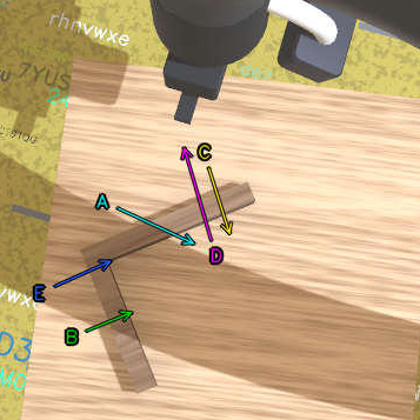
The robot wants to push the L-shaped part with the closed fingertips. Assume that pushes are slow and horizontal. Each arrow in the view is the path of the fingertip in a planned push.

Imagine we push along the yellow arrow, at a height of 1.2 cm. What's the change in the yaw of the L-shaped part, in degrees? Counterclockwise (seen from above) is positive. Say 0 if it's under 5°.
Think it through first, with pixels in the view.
The push goes from (208, 167) to (229, 233).
In the view, it goes mostly down.
The center of mass is at (149, 268).
The push's line passes right of the center of mass.
Pushing down, right of the center of mass, turns it clockwise.
Answer: -21
